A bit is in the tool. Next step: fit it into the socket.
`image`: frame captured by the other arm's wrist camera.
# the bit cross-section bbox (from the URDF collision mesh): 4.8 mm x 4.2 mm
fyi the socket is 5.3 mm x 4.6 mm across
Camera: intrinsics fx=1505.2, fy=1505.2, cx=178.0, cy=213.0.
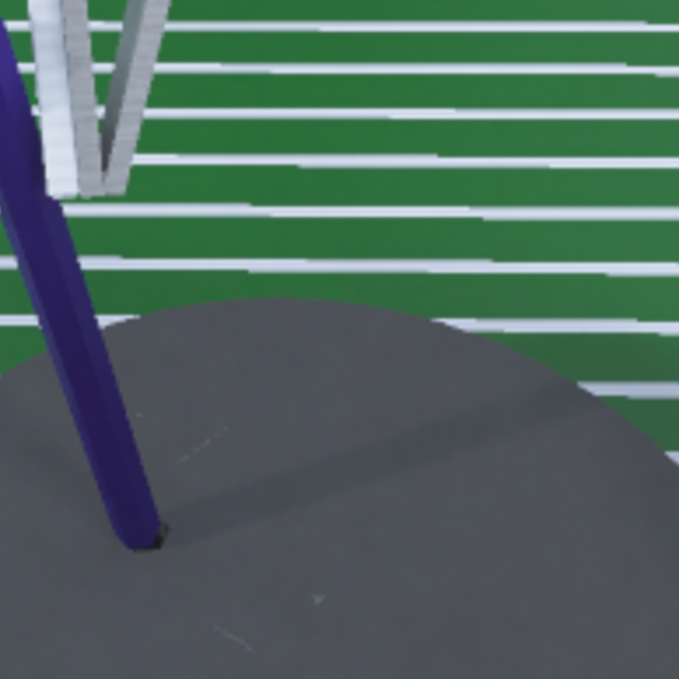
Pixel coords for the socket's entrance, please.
(145, 531)

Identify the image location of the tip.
(138, 530)

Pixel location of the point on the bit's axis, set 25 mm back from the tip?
(91, 390)

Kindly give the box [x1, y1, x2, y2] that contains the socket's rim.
[120, 511, 169, 552]

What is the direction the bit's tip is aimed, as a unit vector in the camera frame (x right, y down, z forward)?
[0.15, 0.65, 0.74]

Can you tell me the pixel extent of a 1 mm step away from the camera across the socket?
8.5

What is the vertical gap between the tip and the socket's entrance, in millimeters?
2

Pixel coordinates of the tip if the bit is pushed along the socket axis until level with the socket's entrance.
(139, 540)

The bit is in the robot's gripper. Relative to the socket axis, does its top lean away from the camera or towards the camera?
towards

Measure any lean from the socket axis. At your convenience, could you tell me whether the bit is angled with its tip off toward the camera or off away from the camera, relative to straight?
Away

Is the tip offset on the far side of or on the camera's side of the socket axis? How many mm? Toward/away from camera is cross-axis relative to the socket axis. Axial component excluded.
1 mm to the camera's side

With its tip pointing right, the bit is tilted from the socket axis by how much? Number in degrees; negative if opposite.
7

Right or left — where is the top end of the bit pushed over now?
It is pushed over to the left.

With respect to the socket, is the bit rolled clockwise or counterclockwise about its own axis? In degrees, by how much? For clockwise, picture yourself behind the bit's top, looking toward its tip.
0°
